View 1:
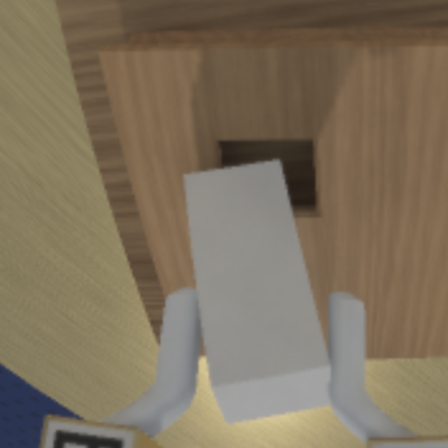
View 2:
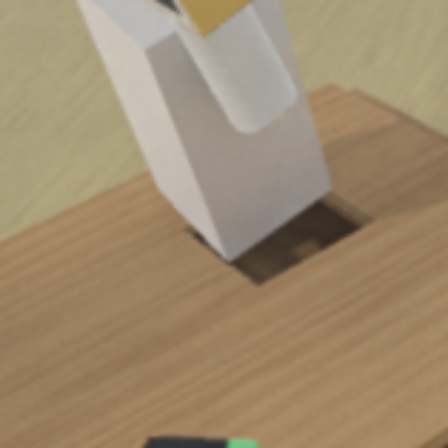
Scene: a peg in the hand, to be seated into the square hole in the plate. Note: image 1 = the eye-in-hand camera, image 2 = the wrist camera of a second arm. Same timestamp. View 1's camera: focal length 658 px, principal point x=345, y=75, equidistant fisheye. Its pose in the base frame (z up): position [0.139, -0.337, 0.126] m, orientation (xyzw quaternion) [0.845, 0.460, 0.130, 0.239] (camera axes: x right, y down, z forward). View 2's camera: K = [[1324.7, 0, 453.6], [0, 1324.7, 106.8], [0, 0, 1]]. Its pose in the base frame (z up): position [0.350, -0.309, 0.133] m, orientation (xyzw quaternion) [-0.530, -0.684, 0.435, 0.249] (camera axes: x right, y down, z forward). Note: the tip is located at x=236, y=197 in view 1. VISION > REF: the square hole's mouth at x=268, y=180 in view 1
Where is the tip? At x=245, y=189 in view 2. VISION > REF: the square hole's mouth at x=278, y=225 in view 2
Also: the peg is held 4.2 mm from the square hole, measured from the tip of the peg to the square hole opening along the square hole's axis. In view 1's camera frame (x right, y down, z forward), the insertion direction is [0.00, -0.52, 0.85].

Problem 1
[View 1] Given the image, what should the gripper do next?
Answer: Tilt the peg's tail end 16° to the left and 8° toward the viewer, pivoting on its tip. Move the peg 6 mm to the right and 2 mm toward the viewer. Then push it straight in.

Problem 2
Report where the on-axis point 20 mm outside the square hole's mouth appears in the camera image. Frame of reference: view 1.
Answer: x=259, y=249

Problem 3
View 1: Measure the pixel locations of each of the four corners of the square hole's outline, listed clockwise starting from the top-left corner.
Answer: x=217, y=143, x=313, y=142, x=317, y=213, x=229, y=213

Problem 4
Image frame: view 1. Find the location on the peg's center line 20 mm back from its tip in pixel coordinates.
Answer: x=251, y=278

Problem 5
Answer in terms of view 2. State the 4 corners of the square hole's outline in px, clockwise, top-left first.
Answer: x=191, y=229, x=296, y=174, x=368, y=221, x=258, y=281

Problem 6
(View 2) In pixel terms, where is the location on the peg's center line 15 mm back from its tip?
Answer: x=222, y=125

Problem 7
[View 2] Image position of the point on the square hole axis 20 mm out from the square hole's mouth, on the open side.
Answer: x=252, y=112

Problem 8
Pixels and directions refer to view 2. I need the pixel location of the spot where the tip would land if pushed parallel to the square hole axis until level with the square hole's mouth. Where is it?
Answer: x=250, y=212

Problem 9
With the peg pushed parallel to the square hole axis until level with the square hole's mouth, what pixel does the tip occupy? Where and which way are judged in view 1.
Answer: x=239, y=183
